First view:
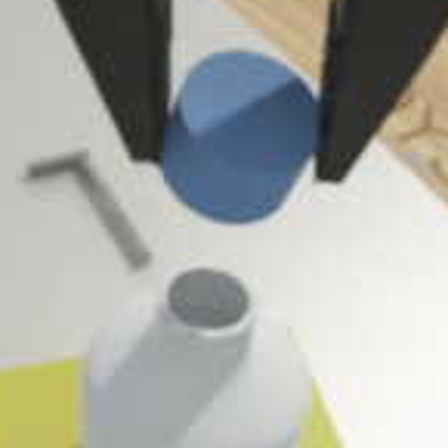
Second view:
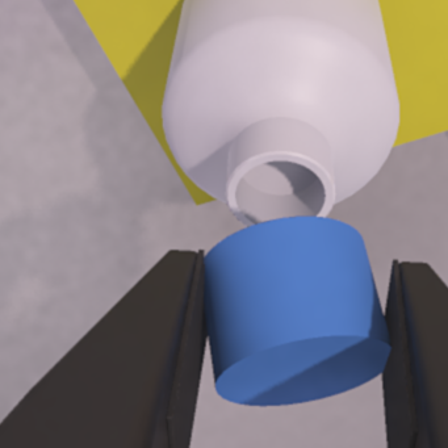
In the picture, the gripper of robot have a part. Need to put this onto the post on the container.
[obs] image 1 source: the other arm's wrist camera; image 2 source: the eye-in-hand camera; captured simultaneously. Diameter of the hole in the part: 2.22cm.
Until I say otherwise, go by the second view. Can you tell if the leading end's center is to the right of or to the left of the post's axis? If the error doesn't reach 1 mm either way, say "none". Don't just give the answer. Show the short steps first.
Leading end at (282,260), post at (280,196)
Gap along the axis ≈ 25.7 mm
Pushed straight on, it lands at (282,157)
Its miss has a component of 1.7 px right
Scale that way ≈ 5.58 px/mm
Offset = 1.7 / 5.58 = 0.3 mm
Answer: none
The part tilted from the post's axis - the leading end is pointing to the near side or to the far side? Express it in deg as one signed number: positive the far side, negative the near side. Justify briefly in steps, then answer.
Leading end at (282,260)
10 mm back along its center line: (294,320)
If it were straight, that would be at (282,309)
The difference has a component of 13.5 px to the far side
At about 4.66 px/mm, that's 13.5 / 4.66 = 2.9 mm
Its rear end leans asin(2.9 / 10) = 17° that way, so its leading end points to the near side
Answer: -17
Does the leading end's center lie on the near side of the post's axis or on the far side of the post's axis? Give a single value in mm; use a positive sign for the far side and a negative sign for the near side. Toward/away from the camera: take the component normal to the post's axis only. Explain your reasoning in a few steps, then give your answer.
The second view: leading end at (282,260), post at (280,196)
The first view: leading end at (225,165), post at (207,298)
Let g be the gap along the axis, d the offset away from the second view's camera, and s the offset to the right in the second view
s ≈ 0.3 mm
In the second view it looks 9.6 mm out along the axis: 0.64 g + 0.77 d = 9.6
In the first view it looks 24.4 mm out along the axis: 0.7 g - 0.71 d + 0.02 s = 24.4
Solving: g = 25.8 mm, d = -9.0 mm
Answer: -9.0
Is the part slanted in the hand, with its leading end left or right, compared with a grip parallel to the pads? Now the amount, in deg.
13° left
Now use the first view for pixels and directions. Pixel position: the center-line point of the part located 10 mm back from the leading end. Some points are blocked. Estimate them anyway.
(239,135)
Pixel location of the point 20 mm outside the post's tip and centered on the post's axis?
(218,220)
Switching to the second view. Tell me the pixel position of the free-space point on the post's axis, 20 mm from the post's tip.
(280,274)
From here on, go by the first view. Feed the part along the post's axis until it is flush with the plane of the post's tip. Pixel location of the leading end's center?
(212,266)
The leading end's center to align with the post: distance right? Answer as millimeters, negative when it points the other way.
0.0
